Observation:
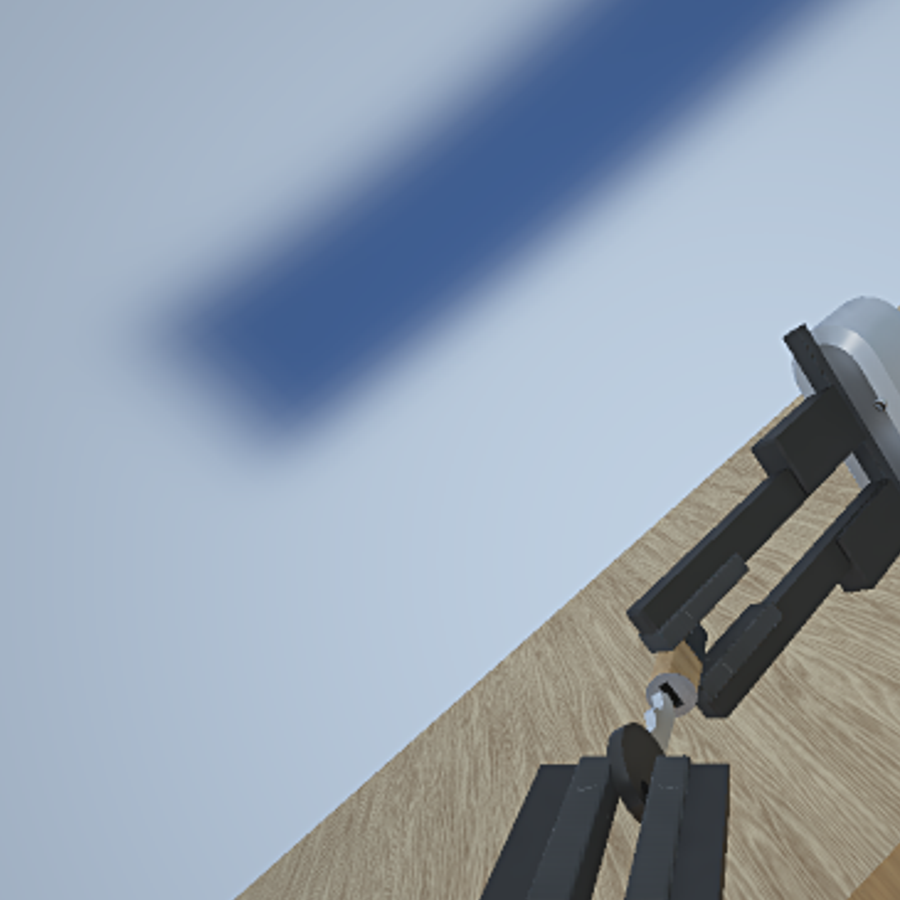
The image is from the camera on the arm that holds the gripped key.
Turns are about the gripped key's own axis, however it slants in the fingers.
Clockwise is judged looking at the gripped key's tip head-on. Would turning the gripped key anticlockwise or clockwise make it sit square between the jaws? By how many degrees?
28° anticlockwise
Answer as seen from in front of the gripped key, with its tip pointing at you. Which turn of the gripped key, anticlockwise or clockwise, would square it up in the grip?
anticlockwise
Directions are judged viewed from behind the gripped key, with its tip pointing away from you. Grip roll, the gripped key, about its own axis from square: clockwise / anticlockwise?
anticlockwise
